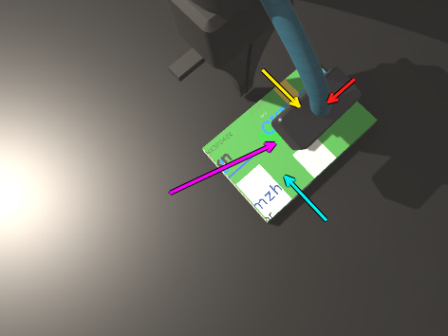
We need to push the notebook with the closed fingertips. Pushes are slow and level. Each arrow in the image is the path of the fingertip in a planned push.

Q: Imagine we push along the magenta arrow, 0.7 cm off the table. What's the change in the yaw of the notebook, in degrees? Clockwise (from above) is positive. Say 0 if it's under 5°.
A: 0
